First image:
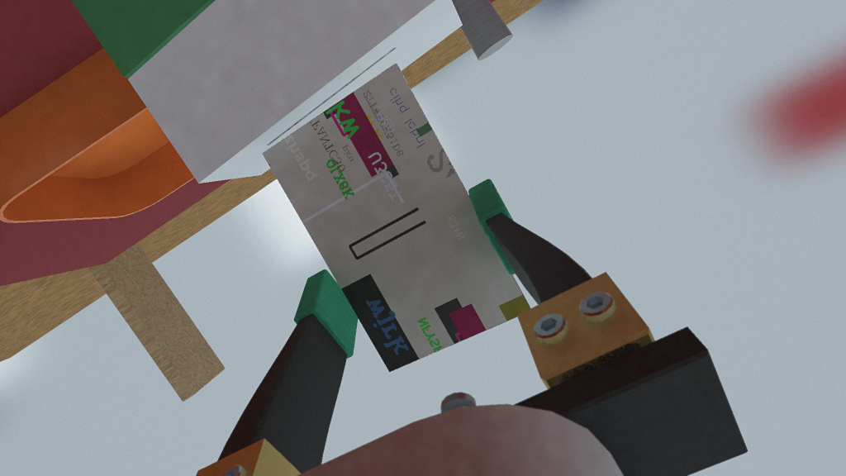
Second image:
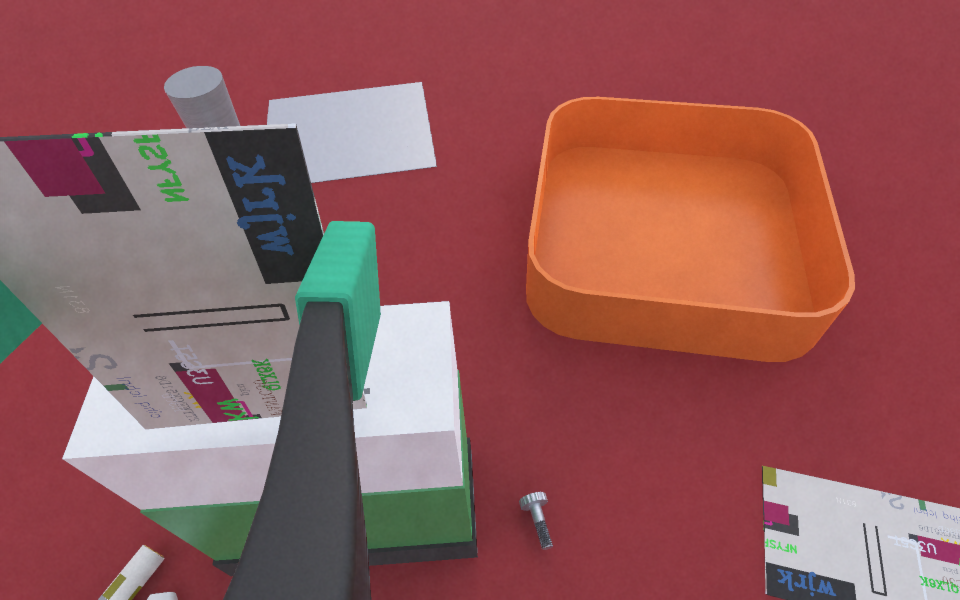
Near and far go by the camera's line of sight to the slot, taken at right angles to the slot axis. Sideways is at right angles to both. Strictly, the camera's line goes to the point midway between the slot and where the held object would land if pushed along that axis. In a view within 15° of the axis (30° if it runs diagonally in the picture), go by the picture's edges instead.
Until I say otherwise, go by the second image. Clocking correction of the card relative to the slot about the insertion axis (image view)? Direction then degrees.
CW 4 deg
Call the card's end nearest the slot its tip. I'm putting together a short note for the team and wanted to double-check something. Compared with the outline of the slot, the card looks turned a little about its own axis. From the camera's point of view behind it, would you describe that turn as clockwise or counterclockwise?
Counterclockwise
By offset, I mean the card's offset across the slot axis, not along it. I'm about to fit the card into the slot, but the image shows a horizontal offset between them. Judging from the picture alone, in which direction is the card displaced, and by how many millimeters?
Left, 4 mm.
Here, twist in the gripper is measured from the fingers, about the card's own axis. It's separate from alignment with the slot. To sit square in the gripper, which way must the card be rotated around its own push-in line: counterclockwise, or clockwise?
It must be rotated clockwise, by 8 degrees.
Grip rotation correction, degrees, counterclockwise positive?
-8°
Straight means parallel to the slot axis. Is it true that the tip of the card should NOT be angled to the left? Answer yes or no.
yes
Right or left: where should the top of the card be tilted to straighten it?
left
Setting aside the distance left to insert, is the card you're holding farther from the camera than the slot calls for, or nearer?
Nearer
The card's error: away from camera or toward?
Toward the camera.
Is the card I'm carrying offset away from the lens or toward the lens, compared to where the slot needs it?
It's offset toward the lens.
